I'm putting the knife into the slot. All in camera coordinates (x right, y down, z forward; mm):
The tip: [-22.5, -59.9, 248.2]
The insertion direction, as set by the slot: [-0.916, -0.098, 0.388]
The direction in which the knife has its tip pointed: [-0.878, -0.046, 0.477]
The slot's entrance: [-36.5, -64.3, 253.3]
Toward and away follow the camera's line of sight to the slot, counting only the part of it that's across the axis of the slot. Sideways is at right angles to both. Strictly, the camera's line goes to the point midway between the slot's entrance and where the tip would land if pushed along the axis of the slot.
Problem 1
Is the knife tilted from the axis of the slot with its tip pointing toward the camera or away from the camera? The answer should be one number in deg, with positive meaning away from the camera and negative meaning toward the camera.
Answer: 4.8
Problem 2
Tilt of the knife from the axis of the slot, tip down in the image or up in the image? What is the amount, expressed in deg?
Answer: Down, 4.1°
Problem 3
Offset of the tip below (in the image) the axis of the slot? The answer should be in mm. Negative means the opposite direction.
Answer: 3.0
